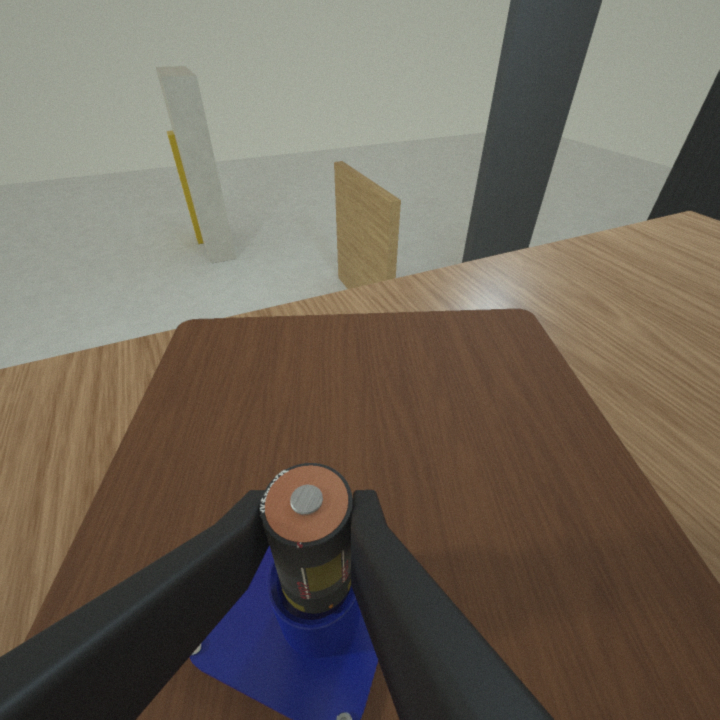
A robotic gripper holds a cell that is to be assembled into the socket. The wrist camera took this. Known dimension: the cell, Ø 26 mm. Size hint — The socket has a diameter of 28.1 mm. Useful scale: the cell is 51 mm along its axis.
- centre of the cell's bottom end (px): (317, 573)
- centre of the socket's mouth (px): (314, 574)
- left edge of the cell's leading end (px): (281, 583)
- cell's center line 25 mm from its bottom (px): (312, 541)
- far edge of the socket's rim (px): (307, 538)
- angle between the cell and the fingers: 50.3°
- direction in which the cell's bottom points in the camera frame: [-0.01, 0.76, 0.65]
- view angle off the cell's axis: 21.7°
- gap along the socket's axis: 2 mm
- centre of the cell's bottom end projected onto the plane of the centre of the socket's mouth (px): (317, 575)
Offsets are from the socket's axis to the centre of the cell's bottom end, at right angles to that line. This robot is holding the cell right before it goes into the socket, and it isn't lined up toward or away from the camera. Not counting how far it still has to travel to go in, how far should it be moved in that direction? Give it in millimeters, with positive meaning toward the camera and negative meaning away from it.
-1 mm
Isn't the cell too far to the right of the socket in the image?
Yes
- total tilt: 0.7°
